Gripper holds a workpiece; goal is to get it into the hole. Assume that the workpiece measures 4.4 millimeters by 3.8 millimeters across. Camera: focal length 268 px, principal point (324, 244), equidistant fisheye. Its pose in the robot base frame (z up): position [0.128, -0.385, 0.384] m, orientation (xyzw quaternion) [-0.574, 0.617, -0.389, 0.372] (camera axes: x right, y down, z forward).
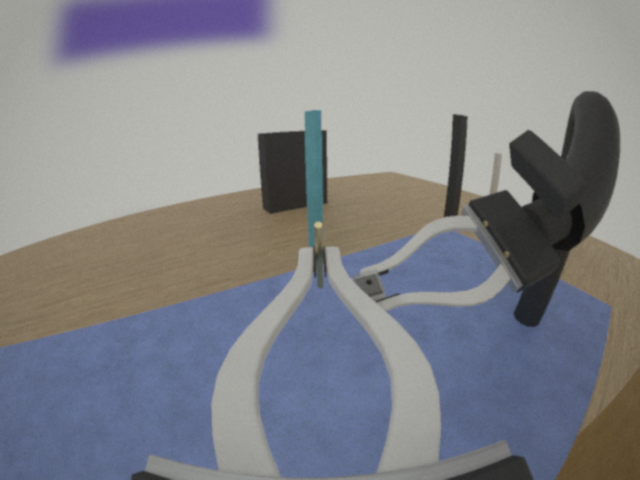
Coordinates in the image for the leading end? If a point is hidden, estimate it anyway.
(320, 285)

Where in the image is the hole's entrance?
(369, 281)

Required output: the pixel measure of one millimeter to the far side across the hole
1.2

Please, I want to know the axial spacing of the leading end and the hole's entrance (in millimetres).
14 mm

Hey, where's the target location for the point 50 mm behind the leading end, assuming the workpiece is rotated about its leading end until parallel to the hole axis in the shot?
(318, 236)

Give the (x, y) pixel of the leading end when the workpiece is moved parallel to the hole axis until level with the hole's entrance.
(320, 295)

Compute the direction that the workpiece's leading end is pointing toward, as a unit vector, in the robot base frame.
[0.47, -0.02, -0.88]

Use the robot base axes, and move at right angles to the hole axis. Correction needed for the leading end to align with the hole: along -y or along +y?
-y

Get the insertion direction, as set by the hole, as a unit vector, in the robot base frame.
[0.47, -0.02, -0.88]

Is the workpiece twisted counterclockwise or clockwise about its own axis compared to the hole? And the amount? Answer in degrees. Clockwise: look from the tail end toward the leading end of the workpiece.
Unclear from this view: somewhere between 35.0 deg clockwise and 9.0 deg counterclockwise. I'd look again from closer, or from another side.

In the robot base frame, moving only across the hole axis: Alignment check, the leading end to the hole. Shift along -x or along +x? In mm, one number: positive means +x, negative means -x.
+7

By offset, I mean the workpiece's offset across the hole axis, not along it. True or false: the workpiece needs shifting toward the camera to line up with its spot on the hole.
False

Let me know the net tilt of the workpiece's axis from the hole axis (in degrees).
0.4 deg
